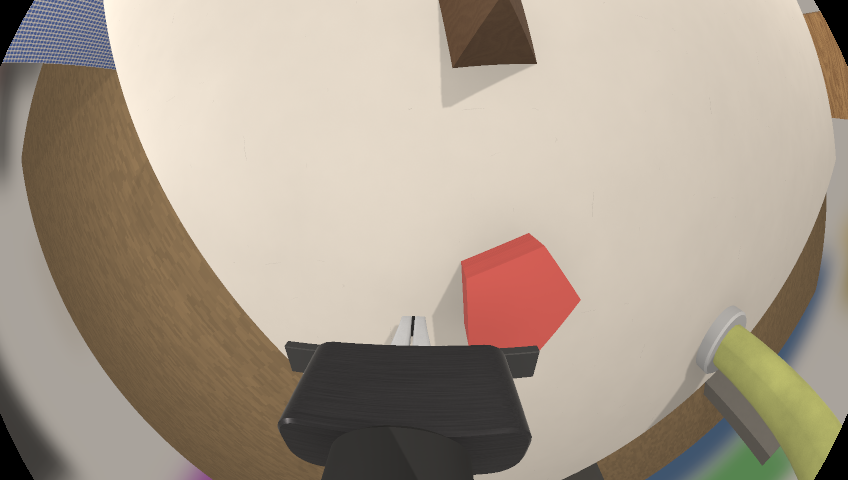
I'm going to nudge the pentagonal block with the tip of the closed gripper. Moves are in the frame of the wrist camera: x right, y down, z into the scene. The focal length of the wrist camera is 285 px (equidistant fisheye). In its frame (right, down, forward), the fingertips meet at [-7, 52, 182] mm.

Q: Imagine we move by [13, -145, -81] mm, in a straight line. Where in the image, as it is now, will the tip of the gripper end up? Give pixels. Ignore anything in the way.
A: [439, 28]

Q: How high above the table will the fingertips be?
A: 45 mm

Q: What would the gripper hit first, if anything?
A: Nothing

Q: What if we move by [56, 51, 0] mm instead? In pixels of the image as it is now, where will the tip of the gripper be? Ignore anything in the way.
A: [492, 384]
